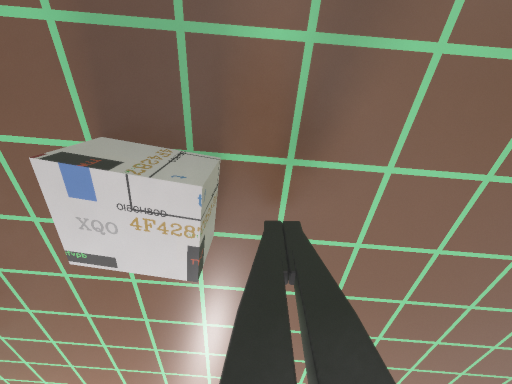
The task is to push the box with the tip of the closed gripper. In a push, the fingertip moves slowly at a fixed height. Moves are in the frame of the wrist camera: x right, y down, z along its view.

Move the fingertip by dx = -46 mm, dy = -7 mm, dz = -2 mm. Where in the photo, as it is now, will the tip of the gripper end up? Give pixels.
(194, 212)

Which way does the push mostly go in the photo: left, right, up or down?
left

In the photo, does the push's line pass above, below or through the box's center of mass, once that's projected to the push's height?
Through it

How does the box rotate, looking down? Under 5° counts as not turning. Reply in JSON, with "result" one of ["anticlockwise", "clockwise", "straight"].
{"result": "straight"}
